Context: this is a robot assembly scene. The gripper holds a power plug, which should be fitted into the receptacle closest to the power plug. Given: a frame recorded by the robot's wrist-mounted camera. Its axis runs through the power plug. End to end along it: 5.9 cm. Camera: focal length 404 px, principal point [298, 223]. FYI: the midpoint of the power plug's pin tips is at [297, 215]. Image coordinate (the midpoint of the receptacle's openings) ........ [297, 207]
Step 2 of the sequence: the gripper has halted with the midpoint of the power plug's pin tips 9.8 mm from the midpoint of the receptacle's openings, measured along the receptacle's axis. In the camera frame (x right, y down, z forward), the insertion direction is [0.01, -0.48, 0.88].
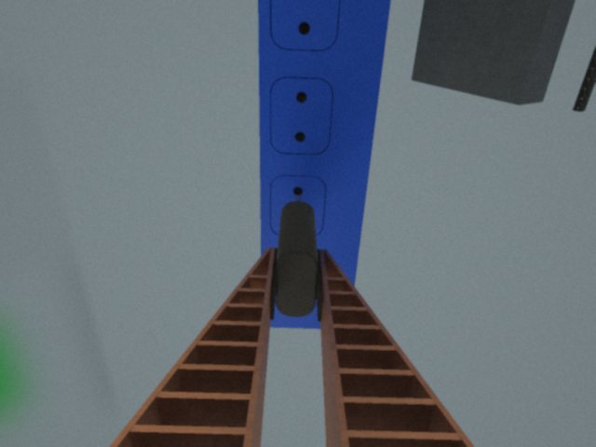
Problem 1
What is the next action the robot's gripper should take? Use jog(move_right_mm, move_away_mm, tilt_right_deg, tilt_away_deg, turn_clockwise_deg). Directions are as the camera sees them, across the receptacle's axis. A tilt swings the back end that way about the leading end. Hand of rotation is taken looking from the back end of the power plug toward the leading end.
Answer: jog(0.0, 0.4, 0, 0, 0)
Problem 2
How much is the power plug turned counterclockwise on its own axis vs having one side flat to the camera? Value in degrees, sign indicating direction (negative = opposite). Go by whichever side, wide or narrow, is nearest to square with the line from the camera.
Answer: -1
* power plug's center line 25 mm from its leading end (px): [297, 240]
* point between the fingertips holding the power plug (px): [296, 259]
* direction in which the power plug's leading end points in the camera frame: [0.00, -0.49, 0.87]
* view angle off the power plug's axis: 28°
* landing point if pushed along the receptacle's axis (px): [297, 206]
